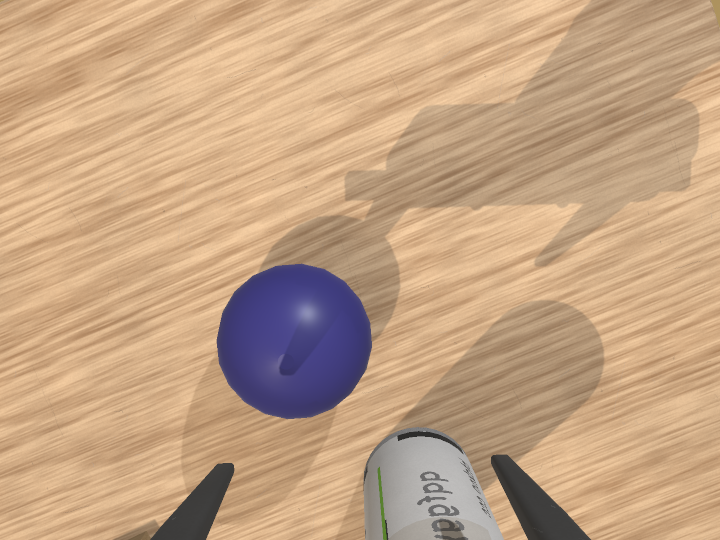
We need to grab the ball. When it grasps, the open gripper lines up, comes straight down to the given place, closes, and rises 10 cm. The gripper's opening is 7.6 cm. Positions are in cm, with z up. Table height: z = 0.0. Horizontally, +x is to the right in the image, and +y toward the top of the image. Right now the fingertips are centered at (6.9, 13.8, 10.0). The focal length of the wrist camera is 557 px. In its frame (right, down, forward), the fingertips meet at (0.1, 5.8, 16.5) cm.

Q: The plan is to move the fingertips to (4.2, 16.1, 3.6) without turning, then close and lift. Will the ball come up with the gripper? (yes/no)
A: yes
